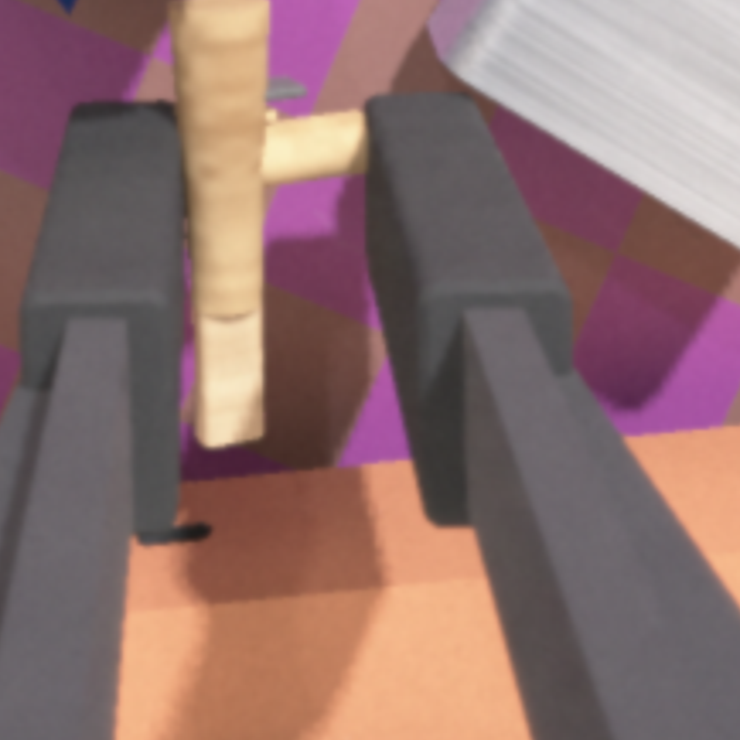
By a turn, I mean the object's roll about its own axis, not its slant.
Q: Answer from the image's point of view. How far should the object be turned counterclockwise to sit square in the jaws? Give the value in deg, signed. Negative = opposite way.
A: -21
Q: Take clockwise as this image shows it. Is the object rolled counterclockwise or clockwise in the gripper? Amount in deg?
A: Counterclockwise, 21 deg
